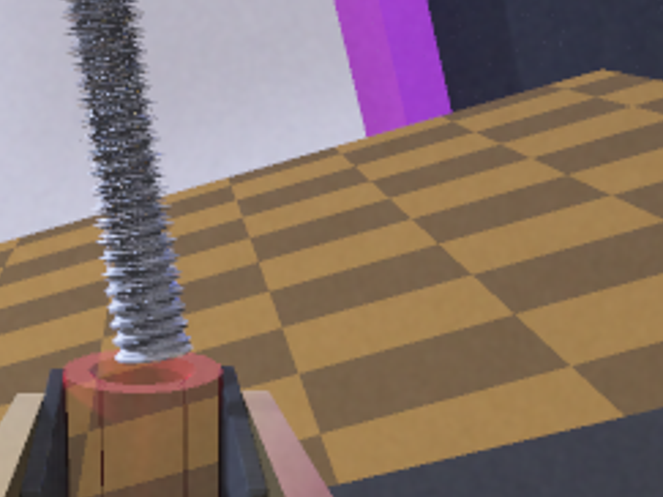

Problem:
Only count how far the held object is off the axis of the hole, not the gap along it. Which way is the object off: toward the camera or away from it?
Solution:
Toward the camera, 9.4 mm.

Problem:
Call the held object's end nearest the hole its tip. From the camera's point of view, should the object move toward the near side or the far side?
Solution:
Toward the far side.

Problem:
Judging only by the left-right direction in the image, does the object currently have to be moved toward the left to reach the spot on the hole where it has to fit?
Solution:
Yes

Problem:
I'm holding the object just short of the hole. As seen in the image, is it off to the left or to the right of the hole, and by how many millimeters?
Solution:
To the right, 0.9 mm

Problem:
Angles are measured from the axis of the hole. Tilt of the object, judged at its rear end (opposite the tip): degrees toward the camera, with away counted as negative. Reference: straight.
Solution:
-7°

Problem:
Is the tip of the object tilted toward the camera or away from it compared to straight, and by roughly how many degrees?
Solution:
Toward the camera, 7°

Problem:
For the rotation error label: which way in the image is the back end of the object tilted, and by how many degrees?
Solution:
Left, 8°

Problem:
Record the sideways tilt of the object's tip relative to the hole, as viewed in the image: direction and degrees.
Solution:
Right, 8°

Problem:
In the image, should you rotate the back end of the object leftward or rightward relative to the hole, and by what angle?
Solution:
Rightward, 8°
